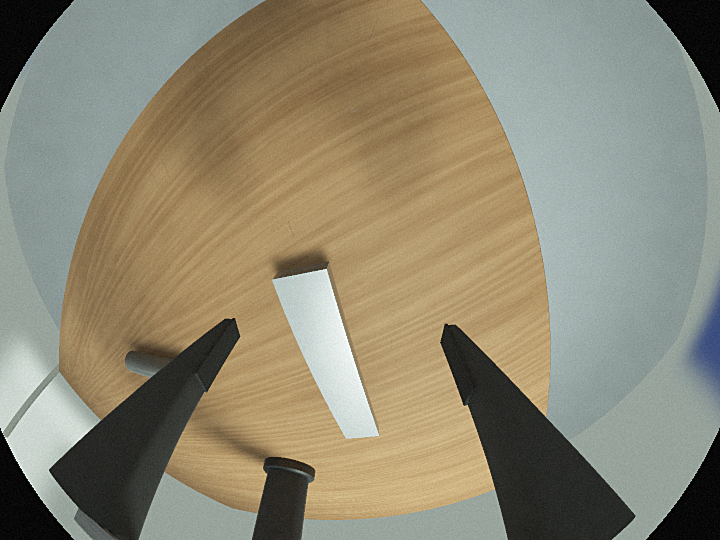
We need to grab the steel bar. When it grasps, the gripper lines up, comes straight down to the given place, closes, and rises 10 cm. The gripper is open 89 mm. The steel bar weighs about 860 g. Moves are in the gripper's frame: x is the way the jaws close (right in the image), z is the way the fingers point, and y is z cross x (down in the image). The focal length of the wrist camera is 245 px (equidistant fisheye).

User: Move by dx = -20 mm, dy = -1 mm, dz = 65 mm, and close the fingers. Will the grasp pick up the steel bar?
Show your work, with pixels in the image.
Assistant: Open fingertips: [253, 268] and [384, 269]
Their height above the table: 9 mm
Way in: clear.
The fingers overlap it by 4 mm from their tips.
They meet a corner or a slope.
That's too steep for friction to hold.
Answer: No.
